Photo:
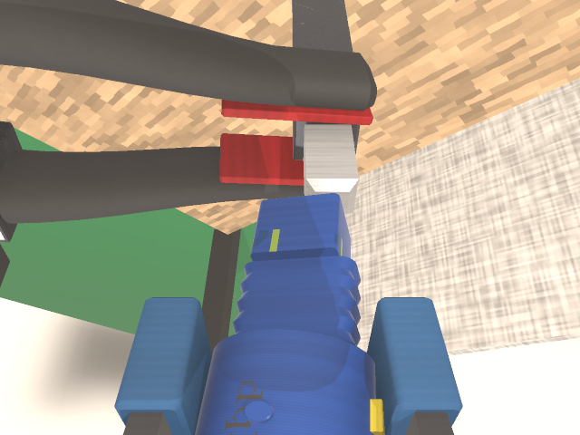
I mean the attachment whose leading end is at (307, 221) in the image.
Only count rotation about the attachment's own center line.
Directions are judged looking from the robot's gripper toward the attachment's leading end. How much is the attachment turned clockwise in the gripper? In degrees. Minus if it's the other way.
-14.6

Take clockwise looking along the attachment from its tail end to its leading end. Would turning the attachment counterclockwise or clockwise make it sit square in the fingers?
Clockwise

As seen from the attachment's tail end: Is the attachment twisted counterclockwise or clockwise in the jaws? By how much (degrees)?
14.6° counterclockwise

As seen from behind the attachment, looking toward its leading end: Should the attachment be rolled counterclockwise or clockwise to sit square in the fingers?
Clockwise
